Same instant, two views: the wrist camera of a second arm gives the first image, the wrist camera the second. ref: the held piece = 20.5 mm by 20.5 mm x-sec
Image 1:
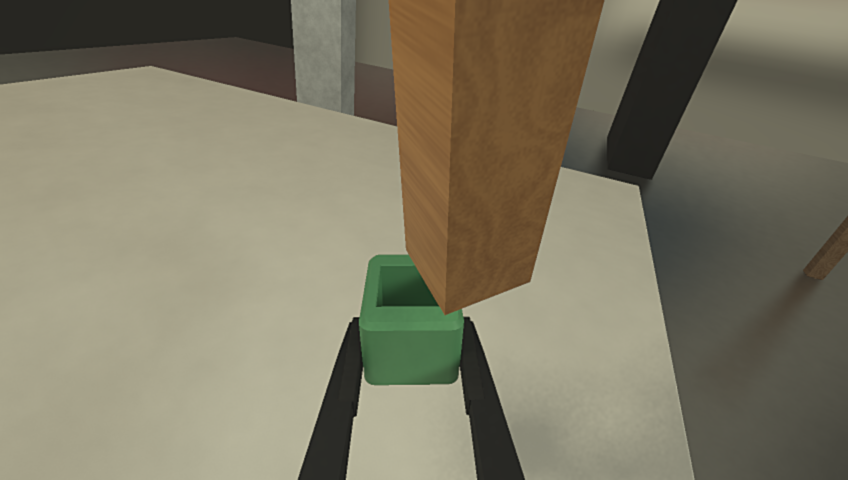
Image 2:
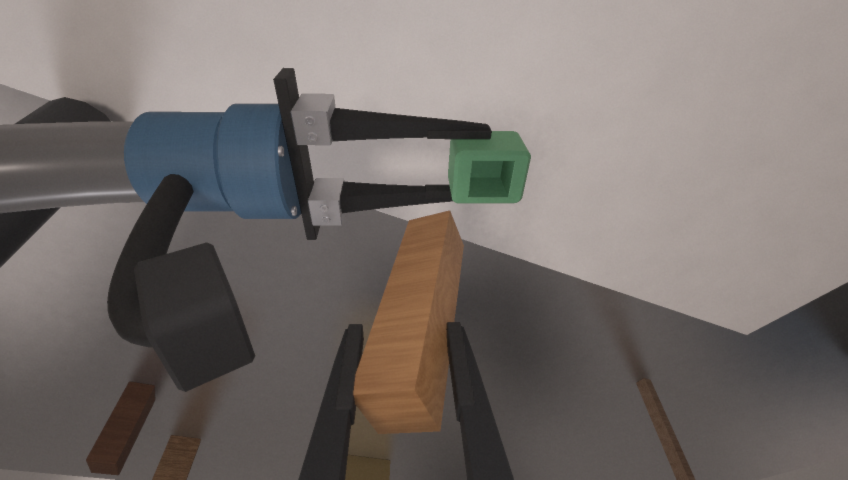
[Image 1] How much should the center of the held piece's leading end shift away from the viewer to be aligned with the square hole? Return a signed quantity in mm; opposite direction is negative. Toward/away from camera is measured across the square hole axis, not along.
28.8
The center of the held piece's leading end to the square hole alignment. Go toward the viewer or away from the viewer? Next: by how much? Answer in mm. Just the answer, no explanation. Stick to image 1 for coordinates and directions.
away, 28.8 mm
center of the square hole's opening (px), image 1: [411, 283]
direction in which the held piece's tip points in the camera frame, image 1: [0.02, 0.72, 0.69]
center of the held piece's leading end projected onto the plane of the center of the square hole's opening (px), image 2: [432, 200]
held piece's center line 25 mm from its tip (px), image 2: [428, 266]
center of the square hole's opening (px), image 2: [491, 179]
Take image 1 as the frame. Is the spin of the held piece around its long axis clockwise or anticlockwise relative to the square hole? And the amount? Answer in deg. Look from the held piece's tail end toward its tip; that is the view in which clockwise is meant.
anticlockwise, 23 deg
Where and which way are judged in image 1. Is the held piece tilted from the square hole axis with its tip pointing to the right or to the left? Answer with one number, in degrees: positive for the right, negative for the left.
1
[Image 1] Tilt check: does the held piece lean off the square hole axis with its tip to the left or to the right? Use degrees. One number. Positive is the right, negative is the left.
1
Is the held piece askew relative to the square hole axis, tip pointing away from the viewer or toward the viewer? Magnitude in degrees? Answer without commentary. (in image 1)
away, 12 deg
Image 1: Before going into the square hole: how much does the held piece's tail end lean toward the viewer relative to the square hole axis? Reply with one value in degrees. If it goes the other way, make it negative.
12
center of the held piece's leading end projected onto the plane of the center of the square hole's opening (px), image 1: [457, 353]
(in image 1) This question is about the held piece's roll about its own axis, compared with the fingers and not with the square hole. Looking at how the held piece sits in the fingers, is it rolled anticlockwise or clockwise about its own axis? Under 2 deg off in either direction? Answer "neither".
anticlockwise
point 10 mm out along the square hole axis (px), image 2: [494, 190]
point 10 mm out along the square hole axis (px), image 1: [411, 258]
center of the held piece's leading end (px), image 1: [465, 265]
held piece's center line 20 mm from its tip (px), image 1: [471, 193]
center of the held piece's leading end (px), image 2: [436, 232]
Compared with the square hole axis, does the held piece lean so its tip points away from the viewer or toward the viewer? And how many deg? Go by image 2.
away, 5 deg
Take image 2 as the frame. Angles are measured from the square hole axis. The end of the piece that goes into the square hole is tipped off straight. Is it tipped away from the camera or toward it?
away
